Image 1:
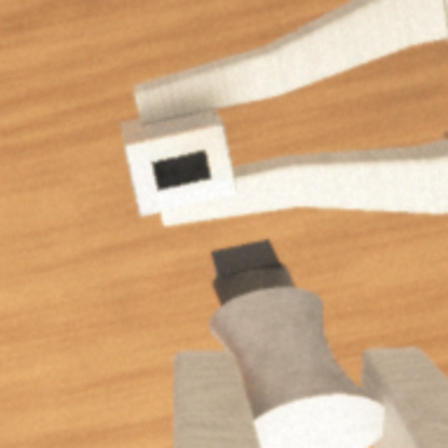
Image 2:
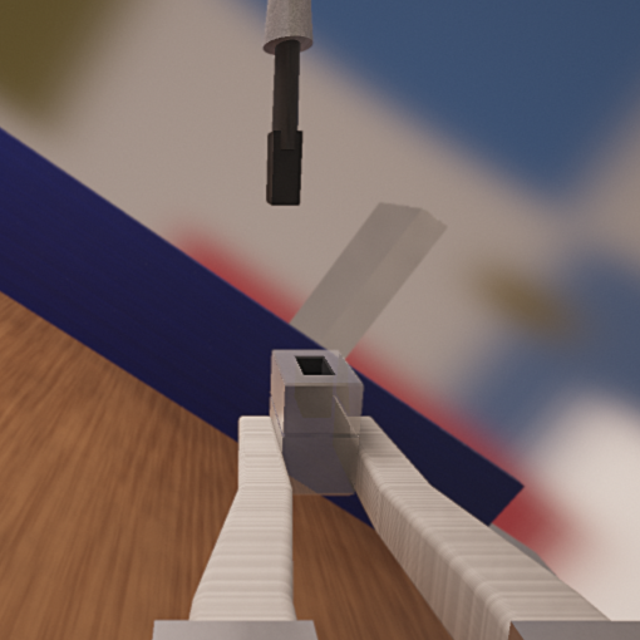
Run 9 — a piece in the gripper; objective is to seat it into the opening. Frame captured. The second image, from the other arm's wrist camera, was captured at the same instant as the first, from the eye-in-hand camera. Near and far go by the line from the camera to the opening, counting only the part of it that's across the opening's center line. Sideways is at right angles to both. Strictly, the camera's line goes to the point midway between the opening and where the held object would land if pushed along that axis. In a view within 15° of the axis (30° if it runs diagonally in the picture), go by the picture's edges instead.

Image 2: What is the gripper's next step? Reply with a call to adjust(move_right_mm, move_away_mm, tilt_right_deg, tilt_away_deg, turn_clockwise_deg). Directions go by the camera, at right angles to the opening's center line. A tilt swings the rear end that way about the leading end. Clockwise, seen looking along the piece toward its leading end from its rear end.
adjust(7.3, 6.9, 0, 0, 0)
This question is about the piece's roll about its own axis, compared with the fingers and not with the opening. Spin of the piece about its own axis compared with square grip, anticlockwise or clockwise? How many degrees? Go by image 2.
anticlockwise, 12 deg
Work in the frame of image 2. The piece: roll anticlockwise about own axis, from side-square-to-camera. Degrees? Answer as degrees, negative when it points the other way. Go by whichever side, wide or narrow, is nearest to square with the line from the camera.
+8
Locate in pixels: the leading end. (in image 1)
(242, 257)
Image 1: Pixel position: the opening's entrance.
(181, 170)
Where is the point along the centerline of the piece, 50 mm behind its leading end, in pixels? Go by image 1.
(298, 393)
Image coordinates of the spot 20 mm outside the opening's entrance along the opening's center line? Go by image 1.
(191, 197)
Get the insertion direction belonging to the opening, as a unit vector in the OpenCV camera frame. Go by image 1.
[-0.01, -0.24, 0.97]
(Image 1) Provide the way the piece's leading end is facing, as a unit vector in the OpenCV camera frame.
[0.00, -0.25, 0.97]
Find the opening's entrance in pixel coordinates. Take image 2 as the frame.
(314, 365)
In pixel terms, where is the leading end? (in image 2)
(282, 204)
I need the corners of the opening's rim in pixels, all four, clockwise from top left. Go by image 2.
(296, 356), (322, 356), (333, 374), (304, 374)
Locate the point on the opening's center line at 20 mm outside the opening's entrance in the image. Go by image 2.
(319, 266)
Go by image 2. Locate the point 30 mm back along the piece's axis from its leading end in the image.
(288, 16)
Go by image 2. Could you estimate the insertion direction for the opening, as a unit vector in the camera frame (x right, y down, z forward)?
[0.00, 0.97, 0.26]
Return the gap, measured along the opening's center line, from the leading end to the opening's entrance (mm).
32 mm
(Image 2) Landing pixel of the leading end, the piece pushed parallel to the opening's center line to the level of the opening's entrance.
(275, 375)
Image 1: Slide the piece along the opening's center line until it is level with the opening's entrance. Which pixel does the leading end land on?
(218, 205)
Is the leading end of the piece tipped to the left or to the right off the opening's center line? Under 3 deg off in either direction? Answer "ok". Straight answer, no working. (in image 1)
ok
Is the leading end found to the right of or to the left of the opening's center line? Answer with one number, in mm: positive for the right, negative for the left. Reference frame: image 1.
+4
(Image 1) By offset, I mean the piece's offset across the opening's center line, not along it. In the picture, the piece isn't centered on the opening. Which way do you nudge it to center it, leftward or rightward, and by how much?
Leftward, 4 mm
